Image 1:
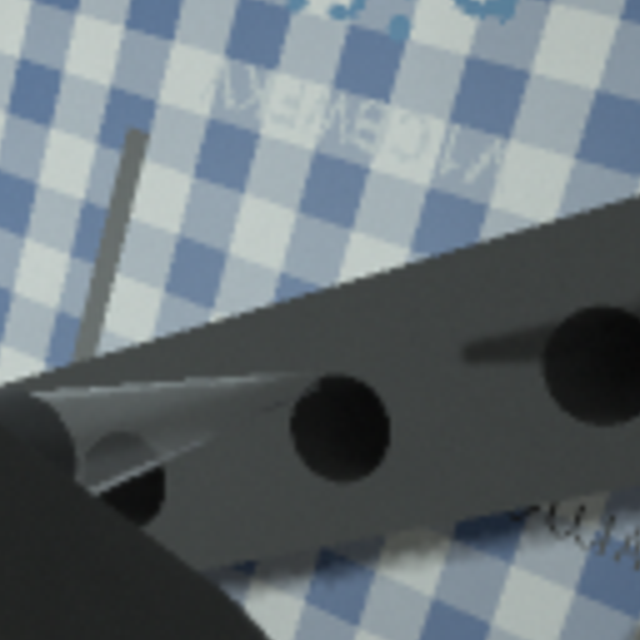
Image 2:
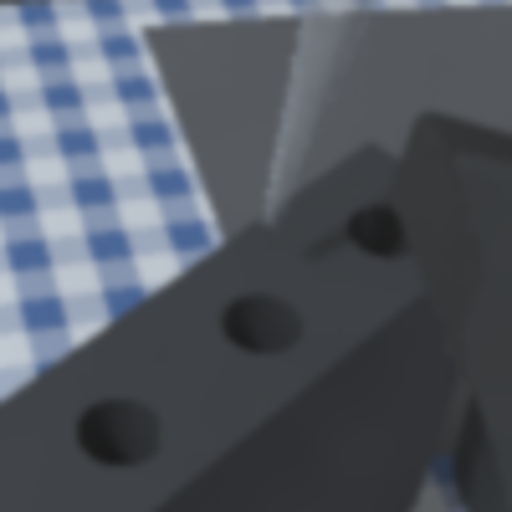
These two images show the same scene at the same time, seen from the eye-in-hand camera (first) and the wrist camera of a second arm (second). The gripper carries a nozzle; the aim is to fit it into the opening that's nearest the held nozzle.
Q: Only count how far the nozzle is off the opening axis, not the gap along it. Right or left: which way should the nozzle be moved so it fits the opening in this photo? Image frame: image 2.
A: right
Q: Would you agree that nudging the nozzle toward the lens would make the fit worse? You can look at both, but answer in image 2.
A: No
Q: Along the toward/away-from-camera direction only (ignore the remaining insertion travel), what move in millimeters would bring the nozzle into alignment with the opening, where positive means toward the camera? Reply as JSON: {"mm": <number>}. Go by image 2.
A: {"mm": 7}
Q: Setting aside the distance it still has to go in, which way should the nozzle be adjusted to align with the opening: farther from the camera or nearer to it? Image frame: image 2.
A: Nearer
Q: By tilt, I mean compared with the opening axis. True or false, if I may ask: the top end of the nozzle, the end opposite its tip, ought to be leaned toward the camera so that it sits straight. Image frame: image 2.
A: True
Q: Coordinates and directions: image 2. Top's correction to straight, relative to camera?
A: 6° toward the camera.
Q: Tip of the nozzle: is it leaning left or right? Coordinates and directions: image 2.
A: Left.
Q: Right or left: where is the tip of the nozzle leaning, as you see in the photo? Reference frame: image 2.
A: left
